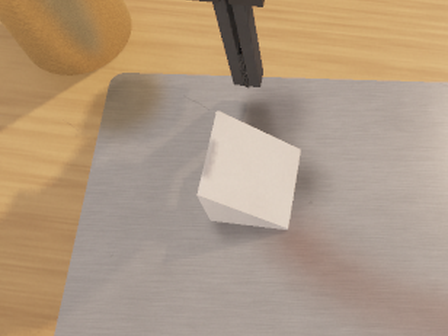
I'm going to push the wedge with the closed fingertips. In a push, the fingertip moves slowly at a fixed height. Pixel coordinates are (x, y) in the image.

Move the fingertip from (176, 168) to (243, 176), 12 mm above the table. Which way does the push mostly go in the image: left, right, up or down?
right

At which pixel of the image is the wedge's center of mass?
(243, 174)

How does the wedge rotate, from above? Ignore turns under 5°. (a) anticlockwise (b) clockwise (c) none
c
